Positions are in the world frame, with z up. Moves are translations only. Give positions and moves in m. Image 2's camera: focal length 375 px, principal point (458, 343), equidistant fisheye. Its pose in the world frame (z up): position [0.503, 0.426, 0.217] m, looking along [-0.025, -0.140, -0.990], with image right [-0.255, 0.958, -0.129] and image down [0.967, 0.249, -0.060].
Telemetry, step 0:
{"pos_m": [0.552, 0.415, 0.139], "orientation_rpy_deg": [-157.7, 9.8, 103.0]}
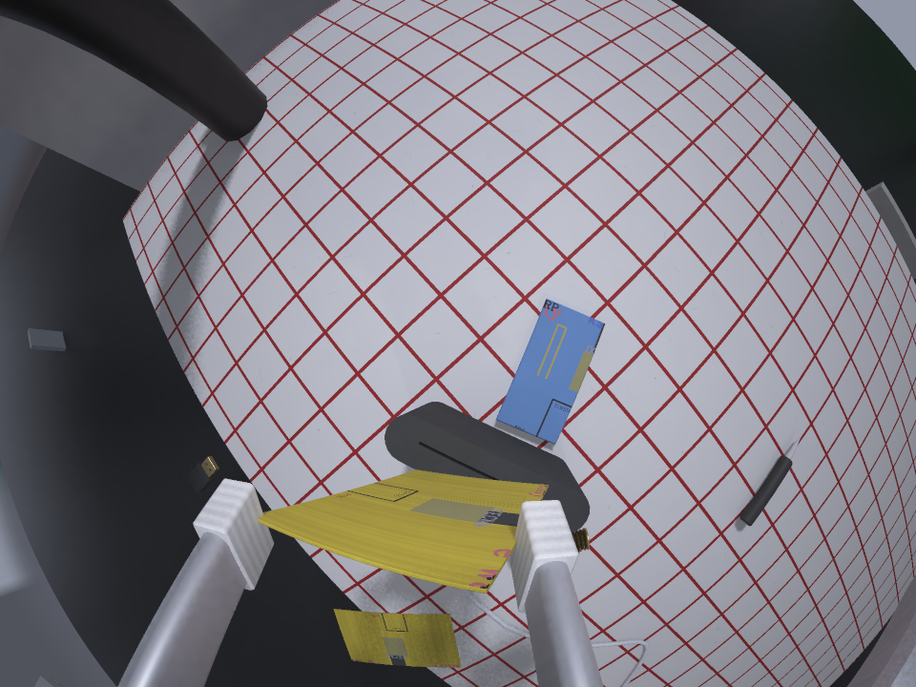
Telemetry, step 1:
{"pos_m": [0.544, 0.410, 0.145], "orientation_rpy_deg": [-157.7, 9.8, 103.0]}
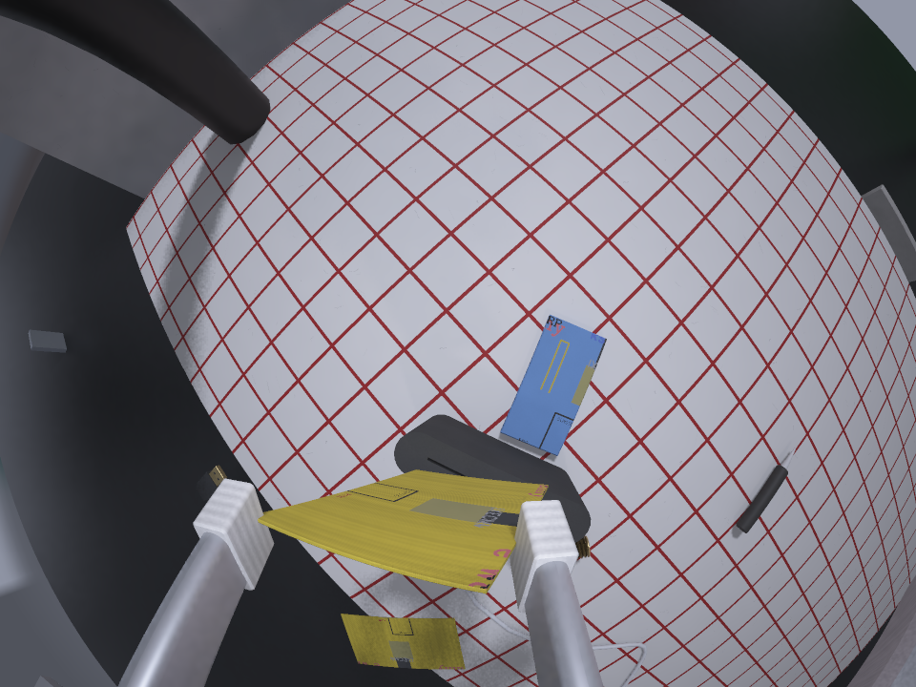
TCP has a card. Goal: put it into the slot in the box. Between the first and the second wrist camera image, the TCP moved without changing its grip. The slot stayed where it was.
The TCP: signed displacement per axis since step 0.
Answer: [-0.008, -0.005, 0.006]
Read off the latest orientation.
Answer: [-157.7, 9.8, 103.0]
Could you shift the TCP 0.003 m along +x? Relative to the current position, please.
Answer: [0.003, 0.000, 0.000]
